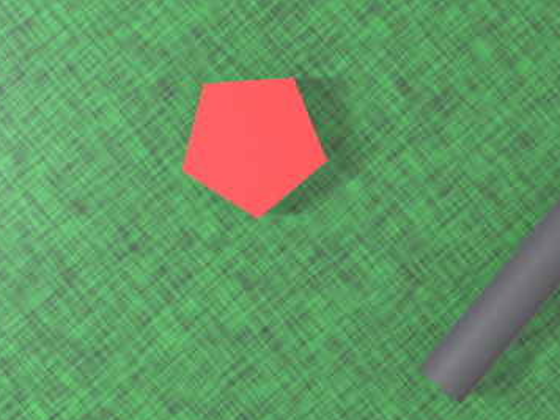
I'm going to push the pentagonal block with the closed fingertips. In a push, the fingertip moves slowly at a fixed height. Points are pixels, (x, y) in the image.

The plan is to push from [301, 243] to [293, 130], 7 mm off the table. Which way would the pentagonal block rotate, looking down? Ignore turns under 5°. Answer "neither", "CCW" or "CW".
CCW
